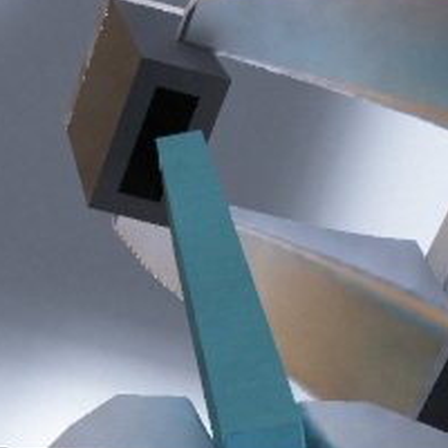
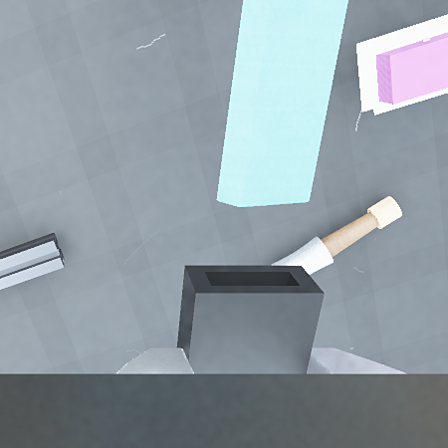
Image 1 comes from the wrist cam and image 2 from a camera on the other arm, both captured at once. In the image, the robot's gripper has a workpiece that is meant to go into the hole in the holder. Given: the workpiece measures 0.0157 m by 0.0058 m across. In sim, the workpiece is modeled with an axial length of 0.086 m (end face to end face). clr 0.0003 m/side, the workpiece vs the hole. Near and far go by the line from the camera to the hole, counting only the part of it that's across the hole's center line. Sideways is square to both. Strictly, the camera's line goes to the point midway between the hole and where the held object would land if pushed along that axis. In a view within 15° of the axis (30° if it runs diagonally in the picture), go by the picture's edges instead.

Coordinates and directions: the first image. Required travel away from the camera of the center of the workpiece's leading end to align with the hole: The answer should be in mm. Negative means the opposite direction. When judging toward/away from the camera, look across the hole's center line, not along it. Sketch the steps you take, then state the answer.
The first image: tip at (186, 190), hole at (158, 145)
The second image: tip at (263, 201), hole at (251, 278)
Let g be the gap along the axis, d the offset away from the first image's camera, and s the offset to the right in the first image
s ≈ 1.0 mm
In the first image it looks 7.0 mm out along the axis: 0.36 g + 0.93 d - 0.01 s = 7.0
In the second image it looks 13.2 mm out along the axis: 0.92 g - 0.33 d - 0.19 s = 13.2
Solving: g = 15.2 mm, d = 1.7 mm
Answer: -1.7
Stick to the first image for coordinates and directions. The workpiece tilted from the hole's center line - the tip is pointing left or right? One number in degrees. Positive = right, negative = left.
3
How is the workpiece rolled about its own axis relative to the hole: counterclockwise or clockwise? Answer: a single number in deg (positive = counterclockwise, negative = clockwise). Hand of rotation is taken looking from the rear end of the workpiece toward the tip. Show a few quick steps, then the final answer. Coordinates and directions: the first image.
Across its tip, its midline runs from (164, 194) to (209, 186)
Matched to the hole, that would run from (165, 184) to (208, 196)
So it's rolled about 28° counterclockwise
Answer: 28
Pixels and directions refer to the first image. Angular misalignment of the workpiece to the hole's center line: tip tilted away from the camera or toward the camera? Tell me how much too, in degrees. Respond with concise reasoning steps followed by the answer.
Tip at (186, 190)
50 mm back along its center line: (226, 336)
If it were straight, that would be at (268, 367)
The difference has a component of 43.0 px toward the camera
At about 8.7 px/mm, that's 43.0 / 8.7 = 4.9 mm
Its rear end leans asin(4.9 / 50) = 6° that way, so its tip points away from the camera
Answer: away, 6 degrees
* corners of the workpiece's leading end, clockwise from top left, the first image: (155, 138), (201, 129), (217, 242), (173, 249)
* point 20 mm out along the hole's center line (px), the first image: (180, 196)
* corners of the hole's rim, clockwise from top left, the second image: (204, 271), (289, 271), (300, 285), (211, 285)
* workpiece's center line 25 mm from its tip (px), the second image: (290, 37)
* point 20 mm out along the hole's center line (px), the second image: (268, 169)
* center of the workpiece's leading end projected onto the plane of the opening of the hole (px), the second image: (250, 282)
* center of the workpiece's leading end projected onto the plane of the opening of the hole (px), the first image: (169, 152)
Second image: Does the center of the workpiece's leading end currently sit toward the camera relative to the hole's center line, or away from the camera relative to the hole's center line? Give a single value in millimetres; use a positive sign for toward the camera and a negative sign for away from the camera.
2.0
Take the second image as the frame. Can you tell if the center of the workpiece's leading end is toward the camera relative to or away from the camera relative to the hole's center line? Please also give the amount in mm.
toward, 2.0 mm
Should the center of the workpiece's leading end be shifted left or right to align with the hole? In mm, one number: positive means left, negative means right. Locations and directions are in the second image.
0.0
